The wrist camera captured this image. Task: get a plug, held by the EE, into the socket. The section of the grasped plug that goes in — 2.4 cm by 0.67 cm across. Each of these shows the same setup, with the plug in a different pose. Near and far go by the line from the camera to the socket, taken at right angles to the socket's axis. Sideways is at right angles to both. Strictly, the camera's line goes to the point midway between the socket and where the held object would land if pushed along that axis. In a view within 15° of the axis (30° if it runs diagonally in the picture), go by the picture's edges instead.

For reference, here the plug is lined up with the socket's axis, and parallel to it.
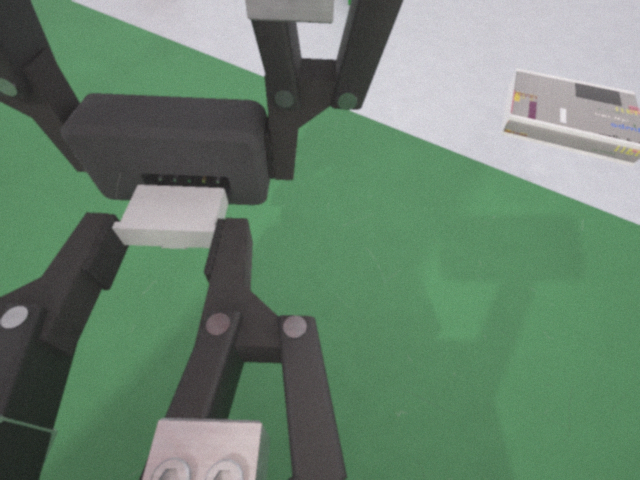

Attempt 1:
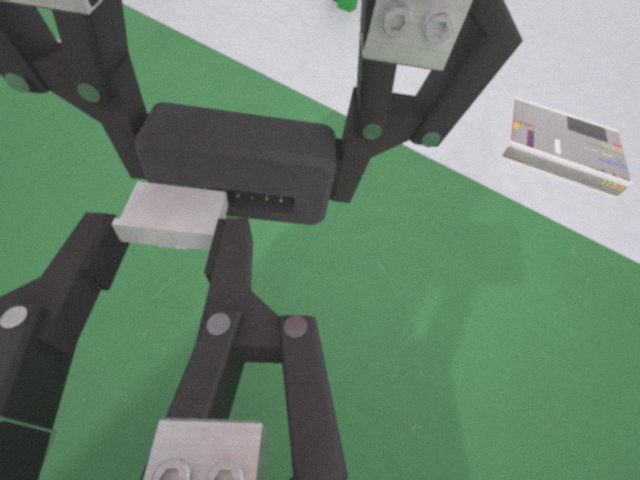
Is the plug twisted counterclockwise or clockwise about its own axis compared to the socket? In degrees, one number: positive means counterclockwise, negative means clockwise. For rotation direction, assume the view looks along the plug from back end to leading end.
0
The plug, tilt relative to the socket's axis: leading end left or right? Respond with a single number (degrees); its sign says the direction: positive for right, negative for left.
0

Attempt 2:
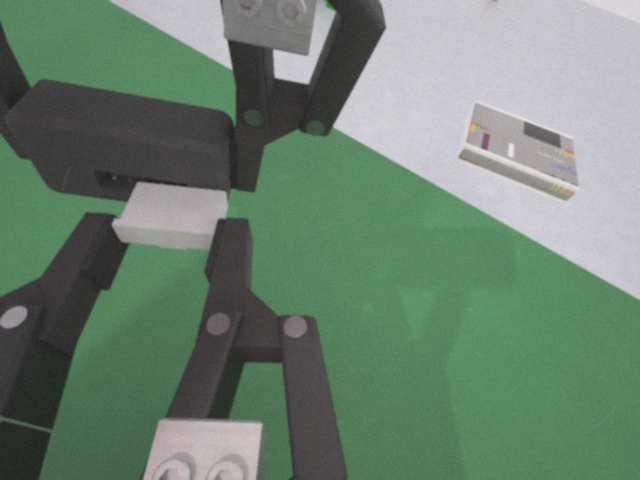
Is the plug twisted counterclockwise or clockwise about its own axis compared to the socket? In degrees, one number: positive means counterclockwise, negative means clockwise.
+3
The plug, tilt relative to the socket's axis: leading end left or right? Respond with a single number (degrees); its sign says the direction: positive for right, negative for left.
0

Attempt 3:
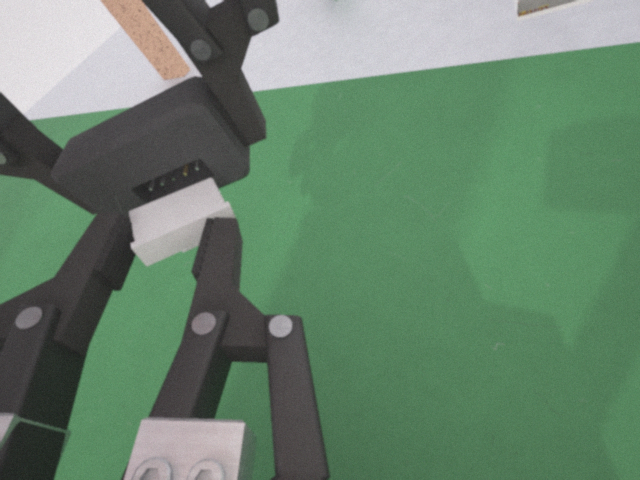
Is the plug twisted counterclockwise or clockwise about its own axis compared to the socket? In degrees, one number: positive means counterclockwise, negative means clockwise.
-15
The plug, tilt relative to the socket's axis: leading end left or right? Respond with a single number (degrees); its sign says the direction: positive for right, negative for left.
-16

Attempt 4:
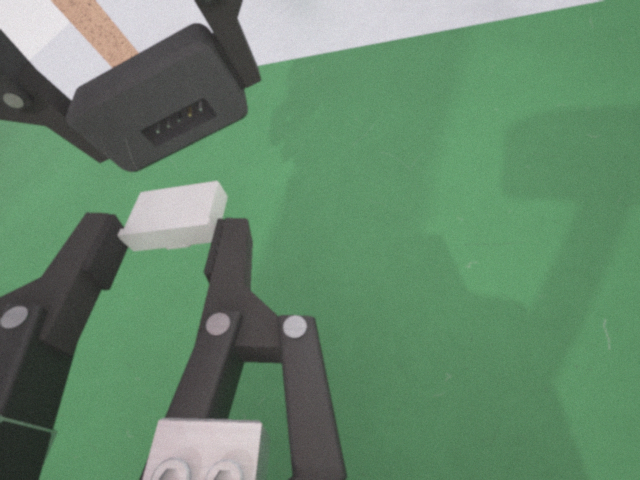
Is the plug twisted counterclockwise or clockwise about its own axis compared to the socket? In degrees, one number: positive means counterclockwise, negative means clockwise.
-9
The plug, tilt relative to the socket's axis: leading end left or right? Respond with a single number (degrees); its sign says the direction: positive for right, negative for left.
+14
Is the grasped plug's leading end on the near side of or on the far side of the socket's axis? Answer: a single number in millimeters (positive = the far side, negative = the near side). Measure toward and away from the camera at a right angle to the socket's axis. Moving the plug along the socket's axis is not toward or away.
+2.5

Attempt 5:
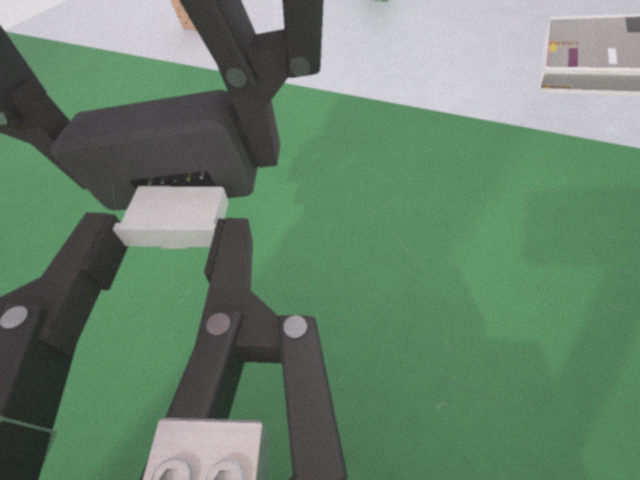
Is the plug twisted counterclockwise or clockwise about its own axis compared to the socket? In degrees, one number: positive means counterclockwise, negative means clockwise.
-9
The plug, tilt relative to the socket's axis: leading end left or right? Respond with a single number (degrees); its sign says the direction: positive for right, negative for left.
0
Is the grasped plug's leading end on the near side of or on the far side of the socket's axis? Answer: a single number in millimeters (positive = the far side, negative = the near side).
-3.4

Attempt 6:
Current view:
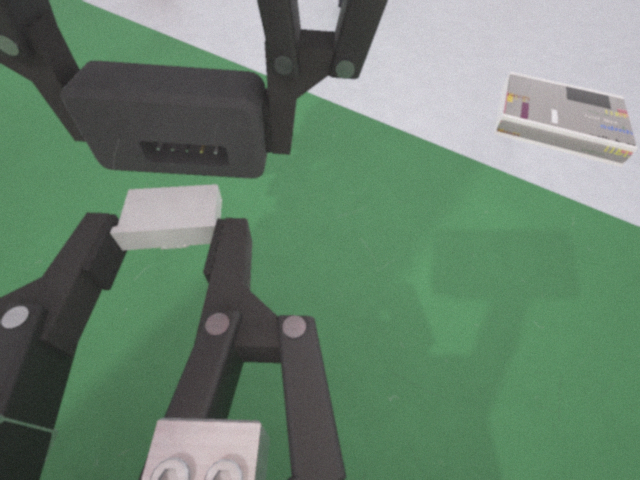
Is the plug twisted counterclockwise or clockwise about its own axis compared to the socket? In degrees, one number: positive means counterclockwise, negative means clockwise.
+1
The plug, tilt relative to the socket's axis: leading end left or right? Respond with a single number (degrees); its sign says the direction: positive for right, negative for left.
-7
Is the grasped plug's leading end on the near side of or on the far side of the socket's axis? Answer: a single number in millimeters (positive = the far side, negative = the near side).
+4.7

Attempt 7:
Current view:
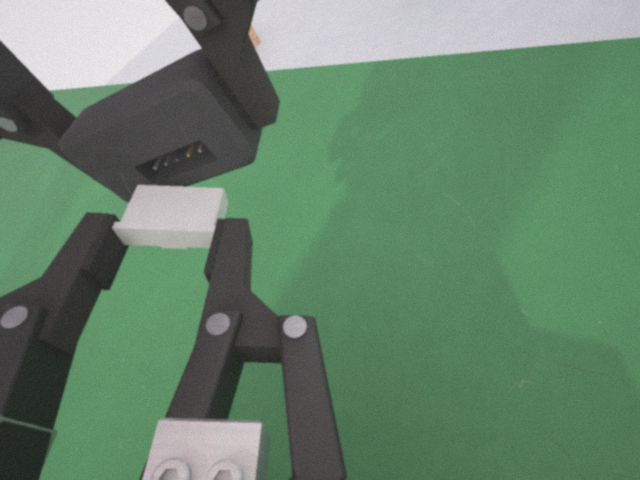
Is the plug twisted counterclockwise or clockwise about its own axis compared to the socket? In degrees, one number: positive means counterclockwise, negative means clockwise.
-26
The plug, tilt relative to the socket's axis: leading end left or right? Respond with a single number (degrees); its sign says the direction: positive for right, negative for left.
-1
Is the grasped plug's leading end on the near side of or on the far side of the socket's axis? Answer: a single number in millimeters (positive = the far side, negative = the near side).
+3.3
